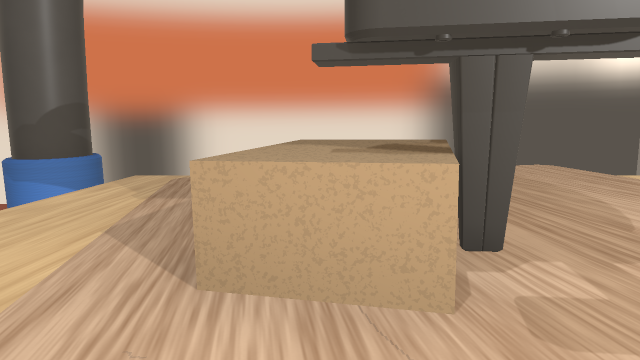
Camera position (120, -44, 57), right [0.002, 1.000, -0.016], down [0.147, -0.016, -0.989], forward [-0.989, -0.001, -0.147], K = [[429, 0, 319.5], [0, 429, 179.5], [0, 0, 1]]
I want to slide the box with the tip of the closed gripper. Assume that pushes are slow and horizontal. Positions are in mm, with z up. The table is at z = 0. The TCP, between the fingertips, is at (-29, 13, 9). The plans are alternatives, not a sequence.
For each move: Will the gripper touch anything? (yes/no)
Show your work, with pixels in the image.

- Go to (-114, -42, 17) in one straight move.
Path of the gripper's tip: (480, 249) to (324, 189)
Height above the table: 9 mm to 17 mm
After 1 mm, a finger hits the box at (451, 151).
Answer: yes

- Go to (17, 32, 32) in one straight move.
Path of the gripper's tip: (480, 249) to (630, 214)
Height above the table: 9 mm to 32 mm
Nothing is in the way.
Answer: no

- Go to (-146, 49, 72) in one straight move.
Path of the gripper's tip: (480, 249) to (470, 89)
Height above the table: 9 mm to 72 mm
Nothing is in the way.
Answer: no

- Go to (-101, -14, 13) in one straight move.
Path of the gripper's tip: (480, 249) to (376, 199)
Height above the table: 9 mm to 13 mm
After 1 mm, a finger hits the box at (452, 151).
Answer: yes

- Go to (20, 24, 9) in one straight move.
Path of the gripper's tip: (480, 249) to (597, 310)
Height above the table: 9 mm to 9 mm
Nothing is in the way.
Answer: no
